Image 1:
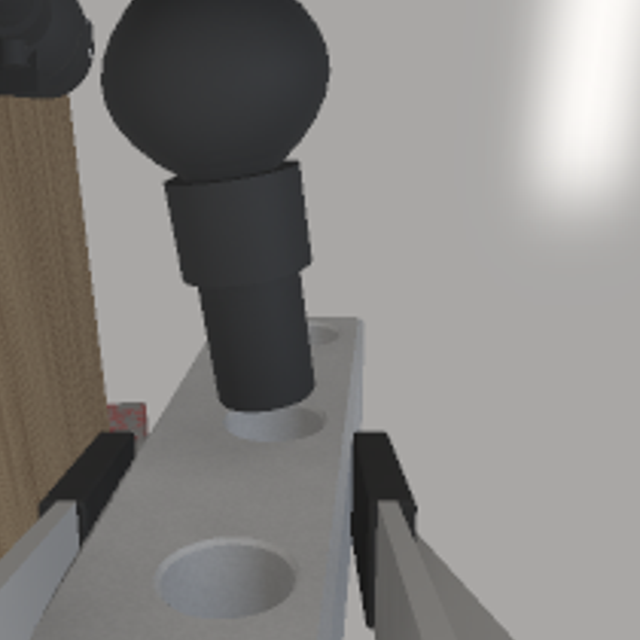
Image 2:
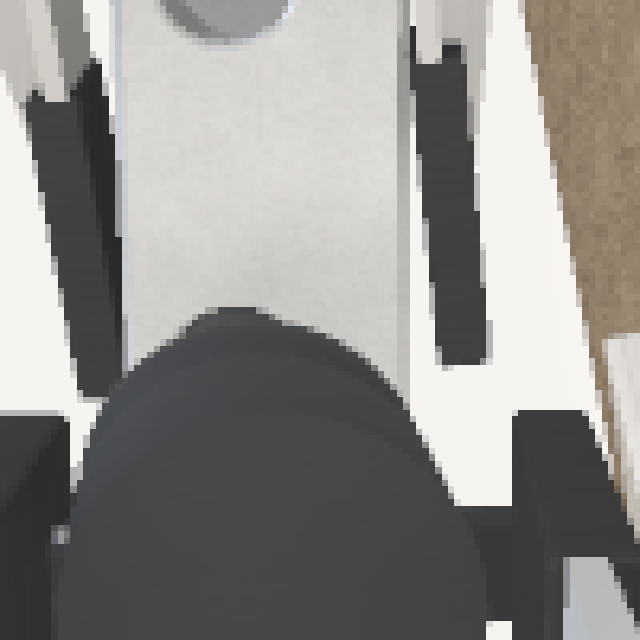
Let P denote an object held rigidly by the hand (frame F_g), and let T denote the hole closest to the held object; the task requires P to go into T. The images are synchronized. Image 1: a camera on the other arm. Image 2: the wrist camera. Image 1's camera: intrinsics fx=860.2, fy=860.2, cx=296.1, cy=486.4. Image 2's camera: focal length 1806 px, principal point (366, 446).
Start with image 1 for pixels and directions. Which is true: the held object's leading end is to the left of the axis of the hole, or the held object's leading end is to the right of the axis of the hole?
Left

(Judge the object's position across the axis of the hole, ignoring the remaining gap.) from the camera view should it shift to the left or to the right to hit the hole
to the right

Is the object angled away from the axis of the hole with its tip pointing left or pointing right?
Right
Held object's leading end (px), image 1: (267, 394)
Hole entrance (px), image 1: (275, 419)
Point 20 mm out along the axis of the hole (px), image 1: (271, 311)
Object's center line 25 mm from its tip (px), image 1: (244, 250)
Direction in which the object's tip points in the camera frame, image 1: [0.14, 0.88, 0.45]
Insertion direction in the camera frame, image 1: [0.02, 0.88, 0.47]
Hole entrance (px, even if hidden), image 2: (234, 380)
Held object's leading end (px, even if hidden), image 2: (237, 372)
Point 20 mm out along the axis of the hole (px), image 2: (219, 420)
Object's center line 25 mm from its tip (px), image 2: (245, 426)
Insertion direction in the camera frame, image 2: [0.02, -0.27, 0.96]
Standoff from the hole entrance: 6 mm
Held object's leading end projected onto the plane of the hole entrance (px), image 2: (241, 362)
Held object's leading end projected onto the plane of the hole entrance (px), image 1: (268, 424)

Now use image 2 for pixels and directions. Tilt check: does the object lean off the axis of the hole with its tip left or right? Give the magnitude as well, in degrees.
7 deg left

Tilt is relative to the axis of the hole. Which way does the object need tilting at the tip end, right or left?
Right
